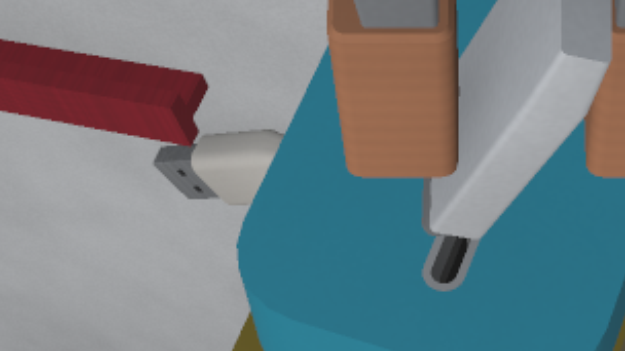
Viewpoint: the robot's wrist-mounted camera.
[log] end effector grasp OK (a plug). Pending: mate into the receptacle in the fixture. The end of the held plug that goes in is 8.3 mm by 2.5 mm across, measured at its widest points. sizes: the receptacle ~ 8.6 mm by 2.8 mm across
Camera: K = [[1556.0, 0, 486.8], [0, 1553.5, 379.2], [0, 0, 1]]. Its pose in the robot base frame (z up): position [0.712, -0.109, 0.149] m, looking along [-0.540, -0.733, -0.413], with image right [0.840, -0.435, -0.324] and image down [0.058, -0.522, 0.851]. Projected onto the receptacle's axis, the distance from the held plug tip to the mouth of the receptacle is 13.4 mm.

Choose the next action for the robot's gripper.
Swing the plug's tail end 19° left and 8° away from the camera, pivoting on its tip. Roll it 19° clockwise, as seen from its tail end. Shift the plug 1.7 mm right and 2.0 mm away from the camera. Then guide it straight in.
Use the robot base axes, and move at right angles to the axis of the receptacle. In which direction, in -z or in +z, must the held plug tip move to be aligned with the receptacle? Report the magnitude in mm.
-z, 2.5 mm
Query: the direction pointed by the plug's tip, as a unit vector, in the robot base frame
[-0.74, -0.67, -0.01]
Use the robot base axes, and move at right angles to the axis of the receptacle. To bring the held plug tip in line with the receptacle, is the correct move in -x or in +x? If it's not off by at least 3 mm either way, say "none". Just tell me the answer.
none
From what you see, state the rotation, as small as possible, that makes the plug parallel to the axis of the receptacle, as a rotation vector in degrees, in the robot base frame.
[0, 0, 21]
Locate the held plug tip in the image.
[434, 198]
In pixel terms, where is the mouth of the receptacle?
[453, 249]
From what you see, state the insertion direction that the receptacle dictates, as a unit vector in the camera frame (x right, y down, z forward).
[0.00, 0.44, 0.90]
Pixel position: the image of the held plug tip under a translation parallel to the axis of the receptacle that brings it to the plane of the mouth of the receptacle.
[438, 267]
